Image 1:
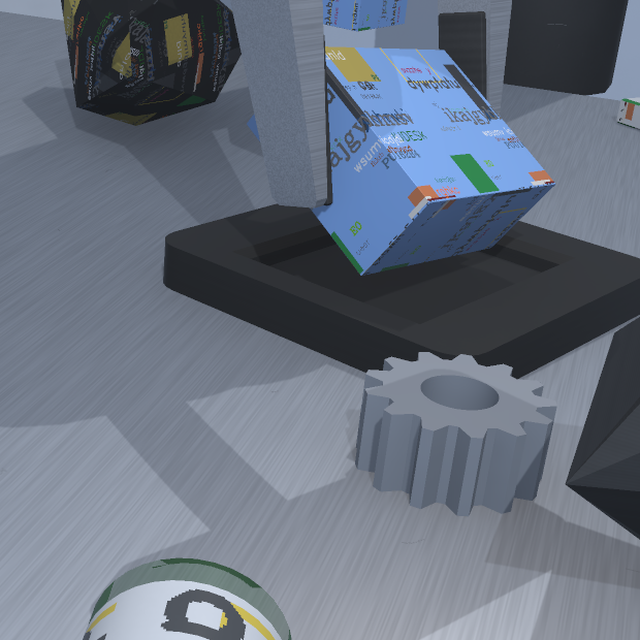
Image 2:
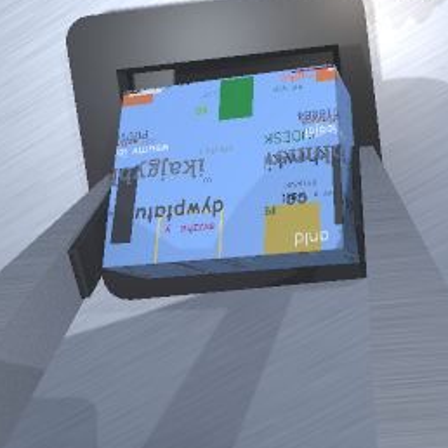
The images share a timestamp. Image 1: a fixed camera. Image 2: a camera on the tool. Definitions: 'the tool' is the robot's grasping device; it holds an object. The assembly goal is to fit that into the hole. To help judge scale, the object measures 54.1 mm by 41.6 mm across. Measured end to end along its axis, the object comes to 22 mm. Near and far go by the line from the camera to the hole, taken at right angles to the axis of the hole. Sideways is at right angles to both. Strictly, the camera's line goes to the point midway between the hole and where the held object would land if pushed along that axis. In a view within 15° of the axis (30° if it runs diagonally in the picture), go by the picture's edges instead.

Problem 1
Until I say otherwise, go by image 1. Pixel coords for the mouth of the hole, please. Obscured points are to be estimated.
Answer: (408, 254)
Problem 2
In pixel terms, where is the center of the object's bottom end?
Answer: (375, 189)
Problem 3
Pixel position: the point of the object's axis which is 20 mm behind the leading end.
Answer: (432, 125)
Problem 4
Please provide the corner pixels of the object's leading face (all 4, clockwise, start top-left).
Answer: (246, 124), (386, 117), (490, 248), (360, 276)
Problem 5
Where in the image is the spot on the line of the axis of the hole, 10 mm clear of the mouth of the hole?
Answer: (414, 212)
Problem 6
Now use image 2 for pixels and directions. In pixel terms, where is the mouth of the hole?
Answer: (237, 145)
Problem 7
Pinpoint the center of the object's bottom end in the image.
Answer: (253, 185)
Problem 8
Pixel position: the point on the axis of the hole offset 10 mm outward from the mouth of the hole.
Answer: (230, 155)
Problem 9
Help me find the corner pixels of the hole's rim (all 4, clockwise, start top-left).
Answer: (123, 75), (331, 52), (351, 214), (147, 235)
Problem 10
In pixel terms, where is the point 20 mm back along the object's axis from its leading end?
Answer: (225, 164)
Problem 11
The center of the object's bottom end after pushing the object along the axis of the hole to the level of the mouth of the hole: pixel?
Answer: (261, 167)
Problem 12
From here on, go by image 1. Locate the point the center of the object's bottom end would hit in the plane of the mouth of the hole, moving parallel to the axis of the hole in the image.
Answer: (367, 251)
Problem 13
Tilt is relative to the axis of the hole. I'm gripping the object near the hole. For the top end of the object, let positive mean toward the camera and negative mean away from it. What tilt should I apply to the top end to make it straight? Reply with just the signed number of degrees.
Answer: -14
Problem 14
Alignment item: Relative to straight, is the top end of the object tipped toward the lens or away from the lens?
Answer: The top end is tipped 14° toward the lens.
